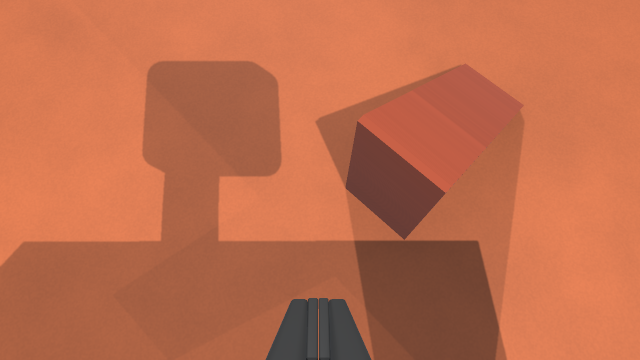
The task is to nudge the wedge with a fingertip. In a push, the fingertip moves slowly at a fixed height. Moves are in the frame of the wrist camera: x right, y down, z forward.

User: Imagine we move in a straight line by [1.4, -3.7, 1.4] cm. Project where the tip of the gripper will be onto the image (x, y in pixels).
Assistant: [374, 153]

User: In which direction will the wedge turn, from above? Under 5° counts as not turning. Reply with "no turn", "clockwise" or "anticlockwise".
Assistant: clockwise

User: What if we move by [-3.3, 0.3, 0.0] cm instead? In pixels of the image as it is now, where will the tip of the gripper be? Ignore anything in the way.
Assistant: [166, 327]

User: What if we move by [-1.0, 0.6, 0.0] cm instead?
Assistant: [272, 344]
